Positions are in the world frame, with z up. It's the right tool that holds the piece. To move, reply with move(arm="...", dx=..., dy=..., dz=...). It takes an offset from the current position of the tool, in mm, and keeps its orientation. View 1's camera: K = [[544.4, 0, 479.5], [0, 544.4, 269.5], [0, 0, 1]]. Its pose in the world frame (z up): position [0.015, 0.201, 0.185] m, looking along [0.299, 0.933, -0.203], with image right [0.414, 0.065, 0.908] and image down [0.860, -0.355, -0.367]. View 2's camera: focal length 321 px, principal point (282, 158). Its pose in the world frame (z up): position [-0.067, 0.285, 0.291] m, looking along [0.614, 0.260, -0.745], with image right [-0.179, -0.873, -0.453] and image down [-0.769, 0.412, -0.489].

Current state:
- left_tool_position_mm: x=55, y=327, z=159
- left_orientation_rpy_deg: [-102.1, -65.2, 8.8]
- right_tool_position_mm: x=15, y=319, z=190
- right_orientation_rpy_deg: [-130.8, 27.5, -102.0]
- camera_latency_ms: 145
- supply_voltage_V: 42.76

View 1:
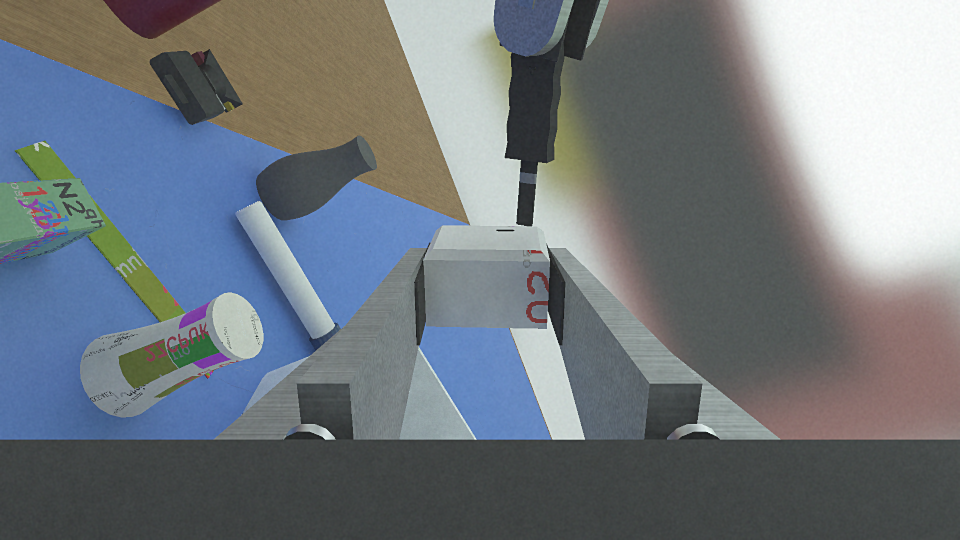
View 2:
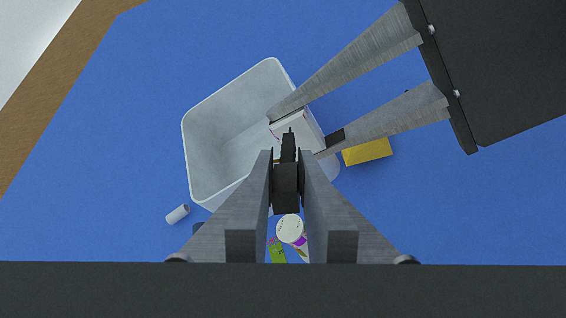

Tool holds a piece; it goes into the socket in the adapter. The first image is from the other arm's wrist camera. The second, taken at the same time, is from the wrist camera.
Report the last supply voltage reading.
42.76 V
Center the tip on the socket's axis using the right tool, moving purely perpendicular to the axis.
move(arm="right", dx=-2, dy=5, dz=-4)
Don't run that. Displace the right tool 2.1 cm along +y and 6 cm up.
move(arm="right", dx=0, dy=21, dz=60)
